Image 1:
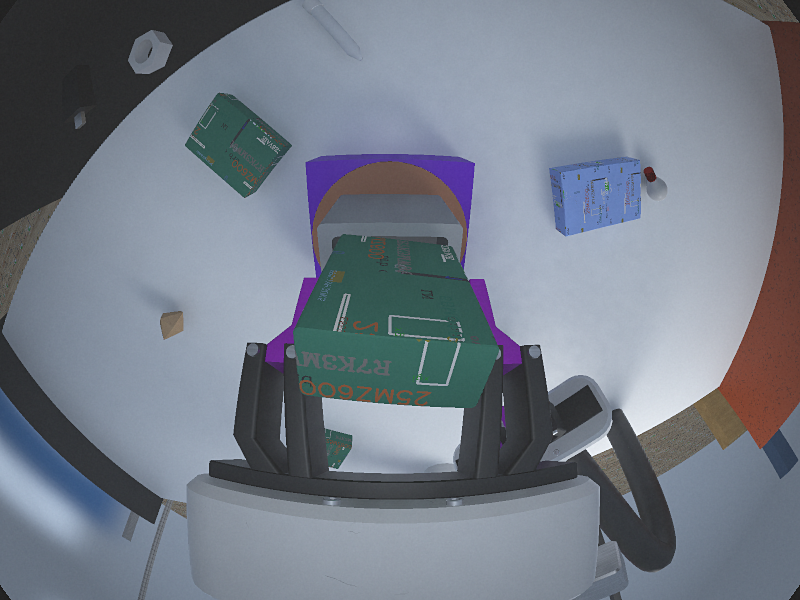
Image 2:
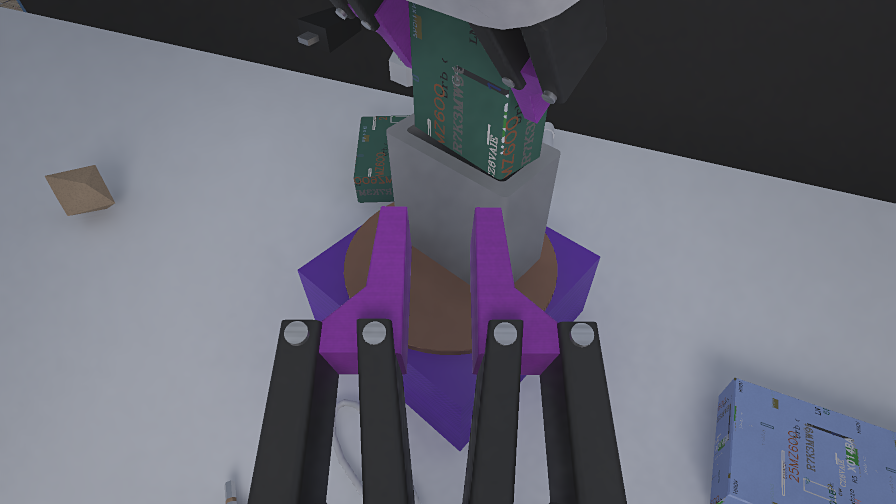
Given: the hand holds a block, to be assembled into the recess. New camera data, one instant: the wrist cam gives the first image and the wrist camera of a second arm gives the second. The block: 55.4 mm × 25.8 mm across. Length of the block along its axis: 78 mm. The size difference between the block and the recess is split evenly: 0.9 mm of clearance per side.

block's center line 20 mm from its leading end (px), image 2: [476, 99]
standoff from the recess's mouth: 1 mm
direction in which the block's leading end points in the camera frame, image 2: [-0.01, 0.70, 0.71]

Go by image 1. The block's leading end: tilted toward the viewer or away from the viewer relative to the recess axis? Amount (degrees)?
2° away

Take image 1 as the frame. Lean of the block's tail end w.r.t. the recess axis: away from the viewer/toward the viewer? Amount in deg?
2° toward
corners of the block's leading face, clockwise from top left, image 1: [341, 234], [453, 246], [443, 291], [339, 280]
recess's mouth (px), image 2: [471, 141]
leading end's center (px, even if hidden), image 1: [394, 263]

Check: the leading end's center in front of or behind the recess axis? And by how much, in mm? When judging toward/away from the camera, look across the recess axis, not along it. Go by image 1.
0 mm
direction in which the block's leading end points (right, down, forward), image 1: [-0.01, -0.51, 0.86]
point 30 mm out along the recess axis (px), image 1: [389, 292]
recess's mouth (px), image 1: [389, 262]
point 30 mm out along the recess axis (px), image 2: [473, 79]
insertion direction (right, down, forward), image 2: [0.00, 0.68, 0.74]

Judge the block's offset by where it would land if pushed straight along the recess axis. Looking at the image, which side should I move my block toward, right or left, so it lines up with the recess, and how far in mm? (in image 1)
Left, 2 mm

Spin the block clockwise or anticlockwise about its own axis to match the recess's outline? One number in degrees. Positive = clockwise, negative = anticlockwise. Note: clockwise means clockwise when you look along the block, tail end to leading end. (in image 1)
-6

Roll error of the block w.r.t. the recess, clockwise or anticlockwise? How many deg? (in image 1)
6° clockwise
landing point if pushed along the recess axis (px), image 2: [474, 143]
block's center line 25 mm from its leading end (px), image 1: [394, 286]
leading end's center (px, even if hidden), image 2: [475, 140]

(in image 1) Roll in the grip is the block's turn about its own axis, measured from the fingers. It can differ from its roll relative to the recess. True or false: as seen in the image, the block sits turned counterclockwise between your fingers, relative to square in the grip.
False

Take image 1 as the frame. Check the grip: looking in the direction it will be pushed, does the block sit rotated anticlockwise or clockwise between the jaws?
It sits rotated clockwise between the jaws.
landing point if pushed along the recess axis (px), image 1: [394, 262]
